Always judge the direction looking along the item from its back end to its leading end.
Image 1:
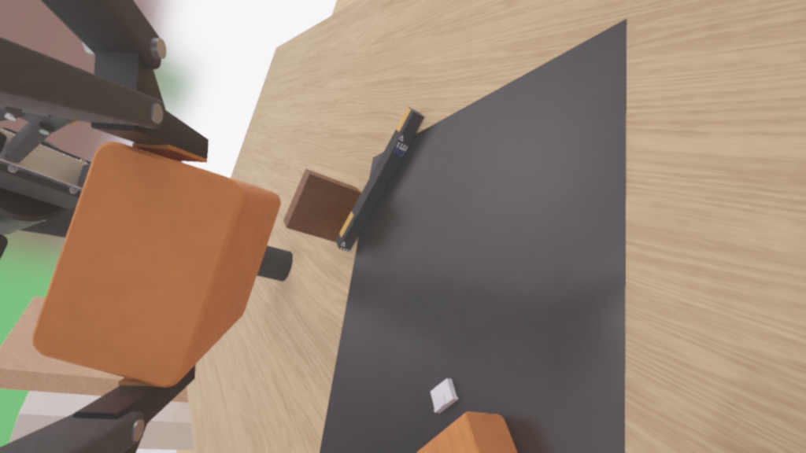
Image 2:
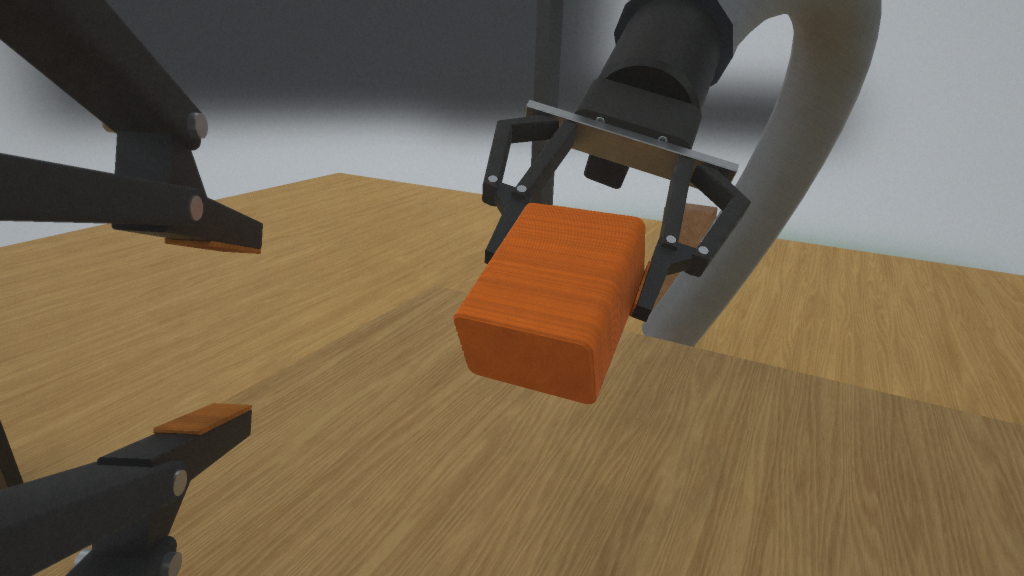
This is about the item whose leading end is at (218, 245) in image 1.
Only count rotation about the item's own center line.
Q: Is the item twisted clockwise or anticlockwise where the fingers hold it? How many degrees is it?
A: Clockwise, 15°
